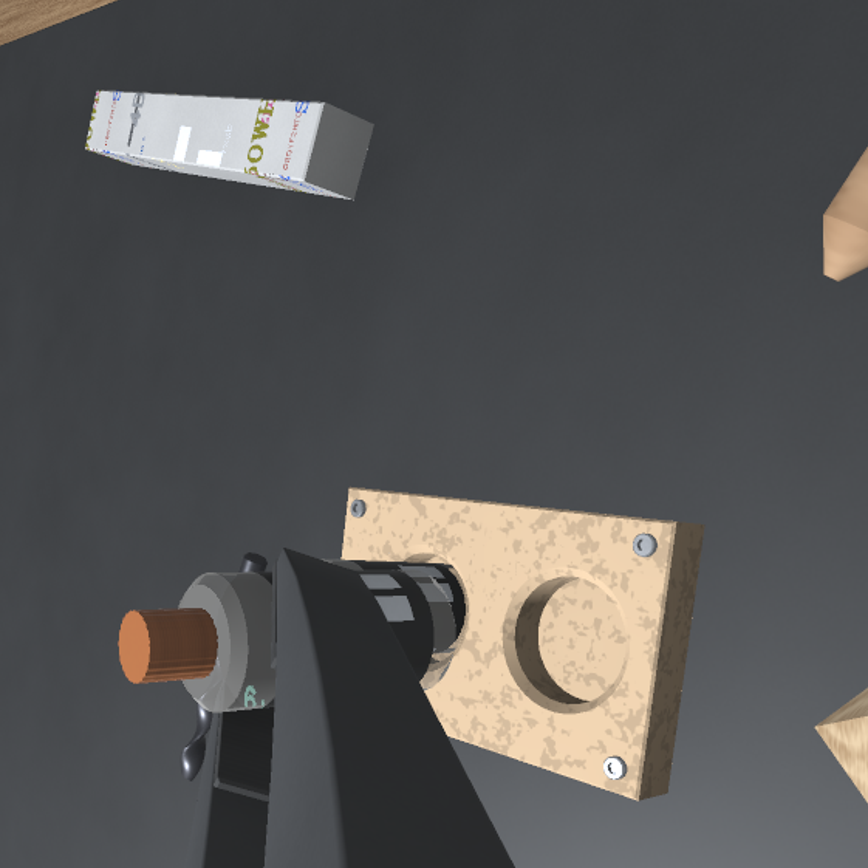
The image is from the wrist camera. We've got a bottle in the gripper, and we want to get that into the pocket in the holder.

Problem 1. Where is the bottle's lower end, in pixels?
[420, 629]

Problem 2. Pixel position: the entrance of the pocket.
[562, 640]

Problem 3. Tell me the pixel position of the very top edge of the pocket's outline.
[558, 576]

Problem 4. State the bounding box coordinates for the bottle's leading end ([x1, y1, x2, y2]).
[388, 580, 455, 679]

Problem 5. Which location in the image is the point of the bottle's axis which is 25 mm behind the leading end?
[314, 636]

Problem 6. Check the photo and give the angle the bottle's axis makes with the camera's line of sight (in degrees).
48°

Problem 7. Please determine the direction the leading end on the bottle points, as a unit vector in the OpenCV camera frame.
[0.83, 0.00, 0.56]

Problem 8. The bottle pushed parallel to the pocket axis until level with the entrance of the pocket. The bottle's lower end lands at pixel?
[556, 625]

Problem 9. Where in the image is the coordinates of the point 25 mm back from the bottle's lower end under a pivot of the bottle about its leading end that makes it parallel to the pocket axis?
[326, 632]

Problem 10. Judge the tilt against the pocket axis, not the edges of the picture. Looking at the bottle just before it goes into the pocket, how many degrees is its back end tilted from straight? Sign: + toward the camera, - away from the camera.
-7°

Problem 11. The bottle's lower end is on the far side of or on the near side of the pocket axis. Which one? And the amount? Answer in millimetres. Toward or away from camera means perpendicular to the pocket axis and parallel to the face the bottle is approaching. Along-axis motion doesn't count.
far side, 1.3 mm

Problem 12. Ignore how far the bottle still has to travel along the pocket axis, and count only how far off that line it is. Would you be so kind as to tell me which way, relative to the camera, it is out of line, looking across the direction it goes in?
Away from the camera

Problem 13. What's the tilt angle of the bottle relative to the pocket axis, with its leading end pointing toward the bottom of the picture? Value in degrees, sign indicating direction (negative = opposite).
-1
